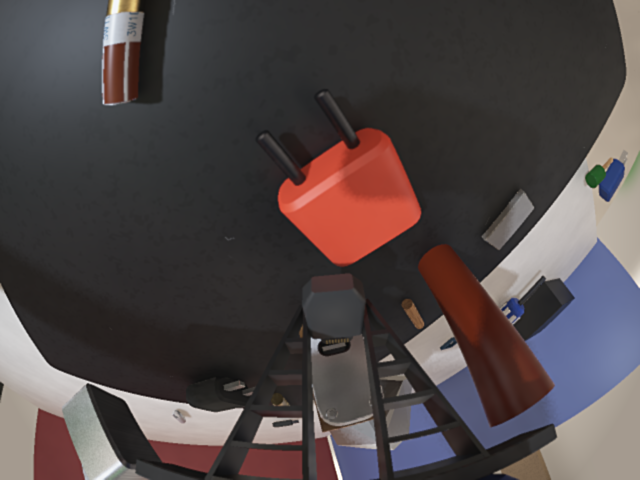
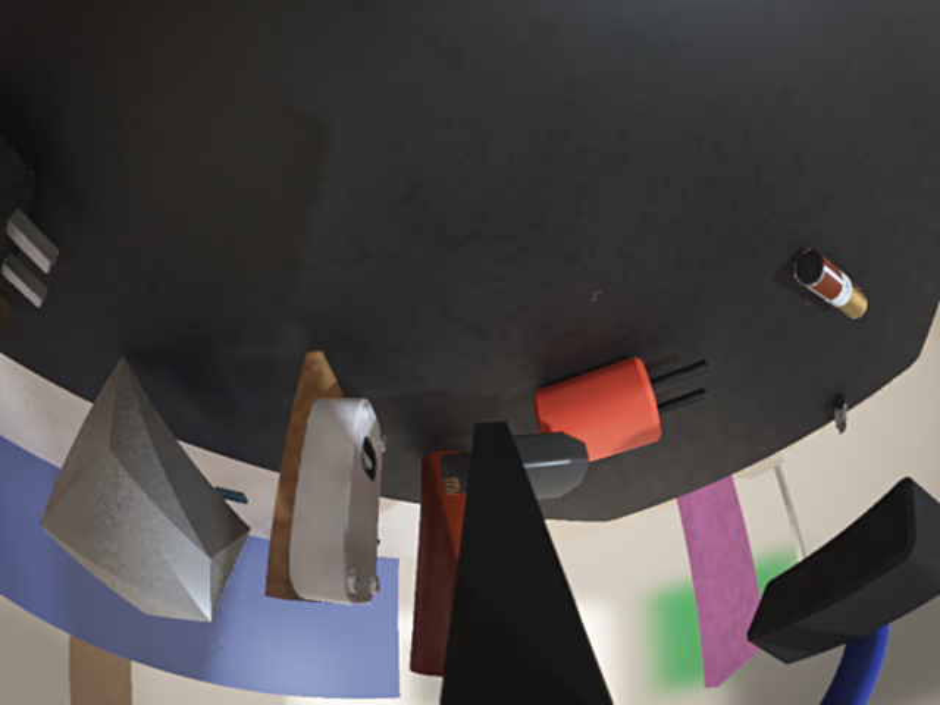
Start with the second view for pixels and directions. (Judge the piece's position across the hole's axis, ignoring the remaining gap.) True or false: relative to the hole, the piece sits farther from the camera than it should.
False

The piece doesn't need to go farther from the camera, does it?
Yes, it does.

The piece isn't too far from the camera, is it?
No, it isn't.

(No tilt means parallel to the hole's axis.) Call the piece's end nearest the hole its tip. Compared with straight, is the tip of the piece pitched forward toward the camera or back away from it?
The tip is pitched back away from the camera.

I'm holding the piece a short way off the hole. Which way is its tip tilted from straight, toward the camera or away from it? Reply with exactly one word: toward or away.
away

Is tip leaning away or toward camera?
away

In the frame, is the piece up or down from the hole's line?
It's down from the line in the frame.

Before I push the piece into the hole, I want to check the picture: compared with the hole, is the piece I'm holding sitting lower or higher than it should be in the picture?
lower

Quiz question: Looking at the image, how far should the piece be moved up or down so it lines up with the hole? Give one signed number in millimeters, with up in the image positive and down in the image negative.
+4 mm
